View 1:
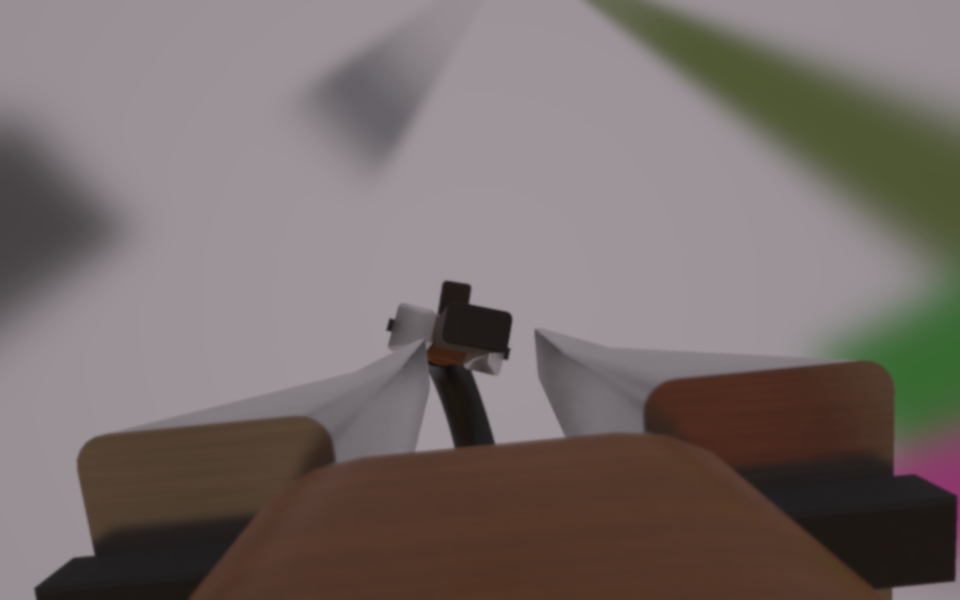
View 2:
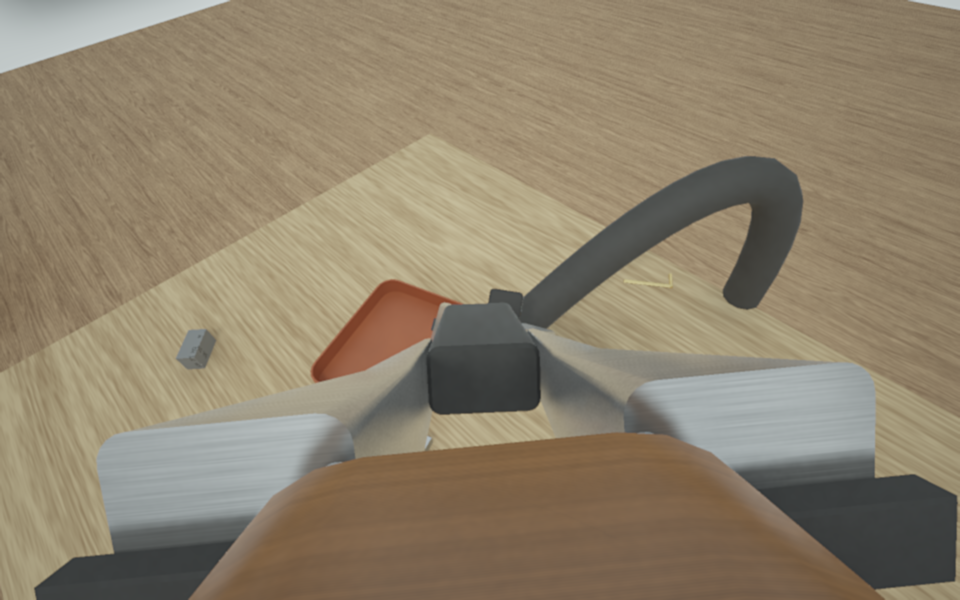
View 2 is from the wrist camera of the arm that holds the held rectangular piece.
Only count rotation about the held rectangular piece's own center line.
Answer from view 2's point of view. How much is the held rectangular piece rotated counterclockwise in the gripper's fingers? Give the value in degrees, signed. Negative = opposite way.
-3
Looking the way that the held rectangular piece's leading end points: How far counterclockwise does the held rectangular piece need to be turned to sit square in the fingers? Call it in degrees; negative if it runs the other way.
3
